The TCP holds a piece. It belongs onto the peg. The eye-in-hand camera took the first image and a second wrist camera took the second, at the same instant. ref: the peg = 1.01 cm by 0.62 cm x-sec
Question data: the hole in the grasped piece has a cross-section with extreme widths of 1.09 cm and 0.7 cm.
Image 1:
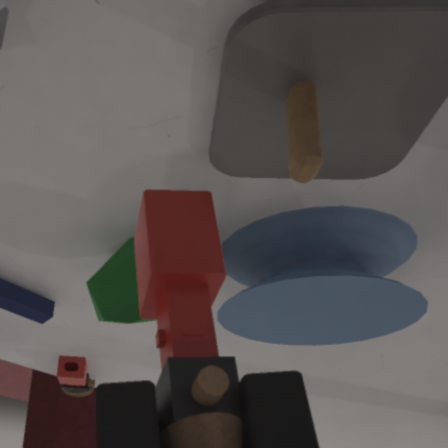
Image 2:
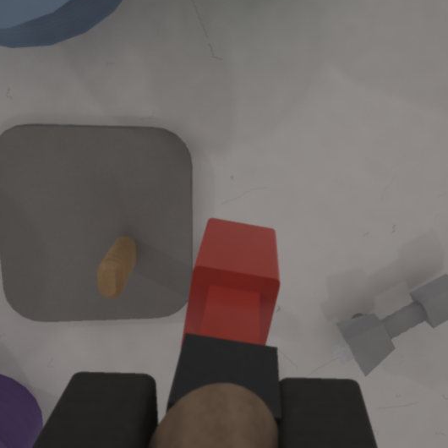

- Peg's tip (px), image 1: [306, 174]
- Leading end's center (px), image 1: [170, 217]
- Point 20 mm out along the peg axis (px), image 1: [312, 252]
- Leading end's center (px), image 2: [235, 260]
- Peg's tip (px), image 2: [109, 282]
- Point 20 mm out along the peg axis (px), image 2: [88, 320]
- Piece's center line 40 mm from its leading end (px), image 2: [220, 388]
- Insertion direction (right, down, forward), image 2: [-0.14, -0.21, 0.97]
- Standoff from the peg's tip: 7.6 mm
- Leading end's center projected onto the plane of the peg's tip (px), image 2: [233, 250]
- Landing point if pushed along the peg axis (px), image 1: [171, 190]

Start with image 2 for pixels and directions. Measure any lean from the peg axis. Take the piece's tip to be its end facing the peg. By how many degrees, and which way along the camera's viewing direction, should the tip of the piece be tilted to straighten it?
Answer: 9.6° away from the camera

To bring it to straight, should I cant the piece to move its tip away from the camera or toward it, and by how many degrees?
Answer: Tip away from the camera, 9.6°

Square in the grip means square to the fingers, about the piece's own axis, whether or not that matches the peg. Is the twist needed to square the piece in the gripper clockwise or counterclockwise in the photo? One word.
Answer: counterclockwise

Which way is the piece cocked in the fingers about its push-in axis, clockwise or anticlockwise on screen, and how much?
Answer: clockwise, 8.8°

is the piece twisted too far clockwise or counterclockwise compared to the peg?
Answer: clockwise

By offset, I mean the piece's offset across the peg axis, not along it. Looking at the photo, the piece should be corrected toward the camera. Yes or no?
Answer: No

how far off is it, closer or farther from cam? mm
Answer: closer, 13.4 mm

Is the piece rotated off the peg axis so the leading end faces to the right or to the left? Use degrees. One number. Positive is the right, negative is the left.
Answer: 5.4

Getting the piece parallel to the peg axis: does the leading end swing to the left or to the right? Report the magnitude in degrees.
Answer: Left, 5.4 degrees

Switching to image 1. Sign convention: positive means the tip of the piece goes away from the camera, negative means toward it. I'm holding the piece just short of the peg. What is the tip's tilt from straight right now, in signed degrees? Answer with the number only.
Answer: 7.2

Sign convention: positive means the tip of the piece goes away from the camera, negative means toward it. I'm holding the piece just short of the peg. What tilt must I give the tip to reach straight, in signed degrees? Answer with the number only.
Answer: -7.2
